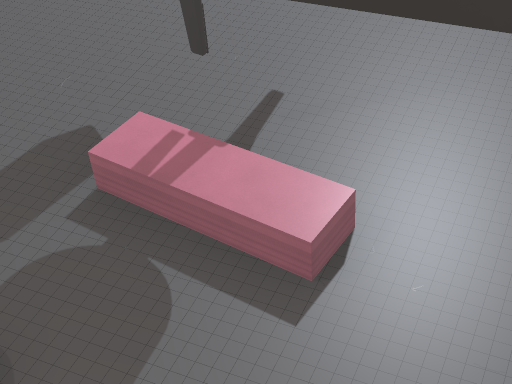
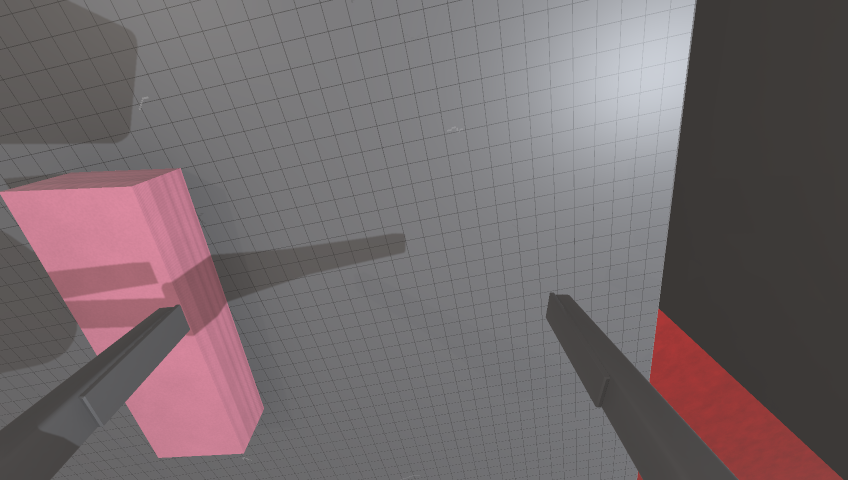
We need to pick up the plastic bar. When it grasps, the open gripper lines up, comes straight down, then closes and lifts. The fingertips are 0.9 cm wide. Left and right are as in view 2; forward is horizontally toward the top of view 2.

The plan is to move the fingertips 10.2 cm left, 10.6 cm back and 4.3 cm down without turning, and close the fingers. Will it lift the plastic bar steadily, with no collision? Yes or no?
Yes

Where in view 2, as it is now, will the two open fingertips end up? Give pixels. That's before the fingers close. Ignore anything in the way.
(99, 432) and (294, 424)

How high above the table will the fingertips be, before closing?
1.6 cm

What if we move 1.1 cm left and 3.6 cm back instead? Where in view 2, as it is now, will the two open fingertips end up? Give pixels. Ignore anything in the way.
(186, 407) and (498, 395)

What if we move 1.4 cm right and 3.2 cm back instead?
(261, 397) and (574, 385)
